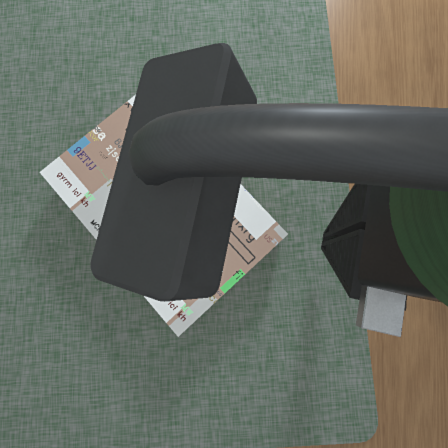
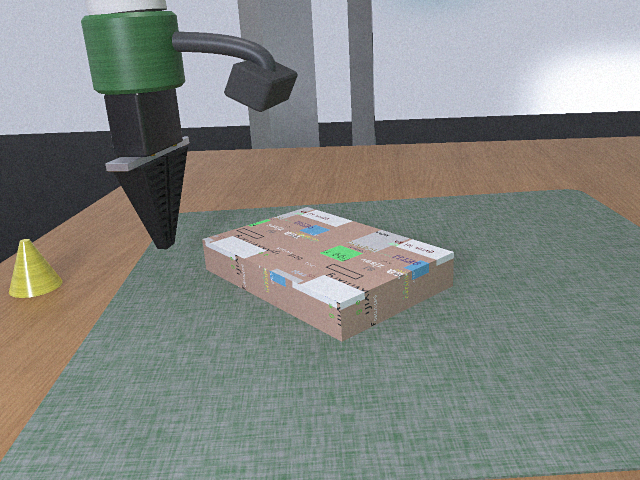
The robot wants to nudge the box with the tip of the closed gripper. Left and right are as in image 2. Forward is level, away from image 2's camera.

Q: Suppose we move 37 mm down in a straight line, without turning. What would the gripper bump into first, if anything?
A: The table
